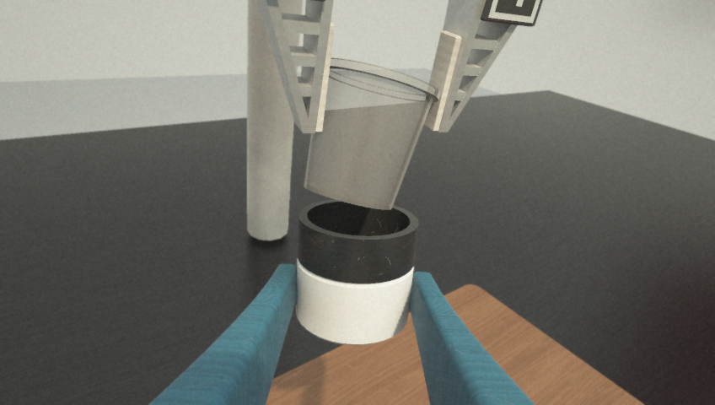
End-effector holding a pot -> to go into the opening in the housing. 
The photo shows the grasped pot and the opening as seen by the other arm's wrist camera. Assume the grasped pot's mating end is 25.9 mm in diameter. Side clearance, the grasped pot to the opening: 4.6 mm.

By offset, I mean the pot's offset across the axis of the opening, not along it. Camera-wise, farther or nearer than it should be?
Nearer
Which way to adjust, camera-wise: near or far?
Far.
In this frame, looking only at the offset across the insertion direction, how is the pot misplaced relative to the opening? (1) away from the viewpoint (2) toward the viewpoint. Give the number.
2
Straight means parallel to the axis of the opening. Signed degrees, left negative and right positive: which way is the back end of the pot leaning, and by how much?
+11°
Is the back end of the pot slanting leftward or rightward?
It slants rightward.
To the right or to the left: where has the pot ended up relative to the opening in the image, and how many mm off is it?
To the left, 3.7 mm
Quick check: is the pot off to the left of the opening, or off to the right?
It's off to the left.
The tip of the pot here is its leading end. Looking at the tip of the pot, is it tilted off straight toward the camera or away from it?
Toward
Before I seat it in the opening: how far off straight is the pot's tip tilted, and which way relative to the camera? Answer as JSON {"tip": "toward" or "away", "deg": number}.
{"tip": "toward", "deg": 10}
